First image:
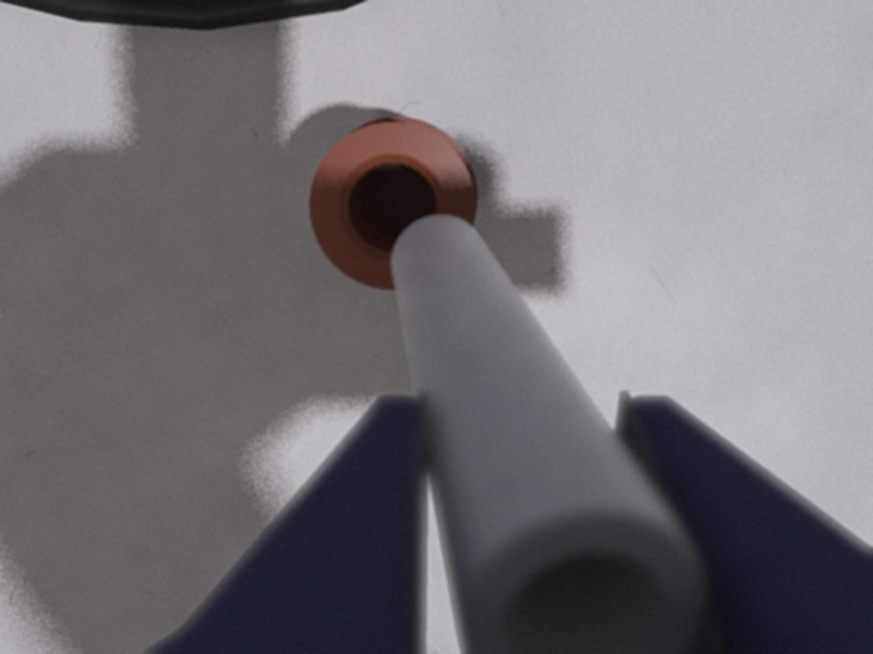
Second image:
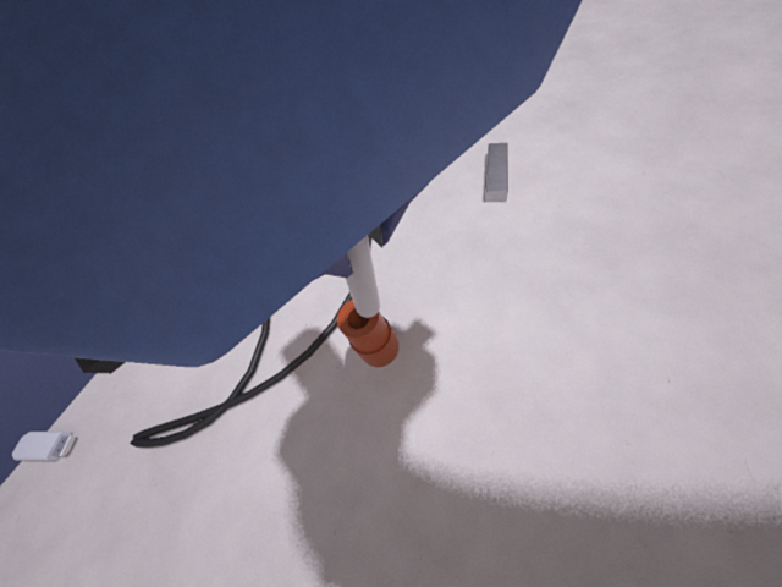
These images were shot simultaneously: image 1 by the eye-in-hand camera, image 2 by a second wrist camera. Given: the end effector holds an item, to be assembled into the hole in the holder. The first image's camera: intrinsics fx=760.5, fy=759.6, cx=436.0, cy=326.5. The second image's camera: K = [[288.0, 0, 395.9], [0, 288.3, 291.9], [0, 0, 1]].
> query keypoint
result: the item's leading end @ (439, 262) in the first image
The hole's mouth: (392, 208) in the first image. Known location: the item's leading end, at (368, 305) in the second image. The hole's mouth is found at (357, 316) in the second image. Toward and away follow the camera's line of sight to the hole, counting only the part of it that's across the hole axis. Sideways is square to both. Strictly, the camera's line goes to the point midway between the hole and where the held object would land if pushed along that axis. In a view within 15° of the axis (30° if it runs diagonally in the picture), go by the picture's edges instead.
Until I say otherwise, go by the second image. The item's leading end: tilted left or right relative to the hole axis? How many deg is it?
7 degrees left
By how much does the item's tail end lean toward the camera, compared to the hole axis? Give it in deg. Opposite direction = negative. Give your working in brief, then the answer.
Leading end at (368, 305)
50 mm back along its center line: (353, 252)
If it were straight, that would be at (335, 251)
The difference has a component of 9.0 px toward the camera
At about 1.8 px/mm, that's 9.0 / 1.8 = 5.0 mm
Its tail end leans asin(5.0 / 50) = 6° that way, so its leading end points away from the camera
Answer: +6
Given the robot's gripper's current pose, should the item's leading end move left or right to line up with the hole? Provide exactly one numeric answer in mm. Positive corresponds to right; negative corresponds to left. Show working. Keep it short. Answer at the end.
Leading end at (368, 305), hole at (357, 316)
Gap along the axis ≈ 12.7 mm
Pushed straight in, it lands at (373, 315)
Its miss has a component of 14.3 px right
Scale that way ≈ 1.67 px/mm
Offset = 14.3 / 1.67 = 8.6 mm
Answer: -8.6
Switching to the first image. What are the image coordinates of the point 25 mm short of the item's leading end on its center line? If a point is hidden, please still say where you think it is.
(462, 319)
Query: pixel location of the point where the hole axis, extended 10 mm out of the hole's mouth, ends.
(389, 213)
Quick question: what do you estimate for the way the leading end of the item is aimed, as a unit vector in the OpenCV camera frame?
[-0.10, -0.34, 0.93]
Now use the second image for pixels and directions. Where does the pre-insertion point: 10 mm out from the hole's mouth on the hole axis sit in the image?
(352, 309)
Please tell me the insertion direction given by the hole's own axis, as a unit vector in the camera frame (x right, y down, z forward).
[0.19, 0.49, 0.85]
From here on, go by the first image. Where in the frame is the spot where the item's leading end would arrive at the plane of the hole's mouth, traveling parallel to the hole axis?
(438, 251)
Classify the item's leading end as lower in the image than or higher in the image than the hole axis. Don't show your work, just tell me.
Lower
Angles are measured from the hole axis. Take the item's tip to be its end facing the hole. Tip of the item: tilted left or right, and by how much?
Left by 5°
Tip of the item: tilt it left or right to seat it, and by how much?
Right by 5°
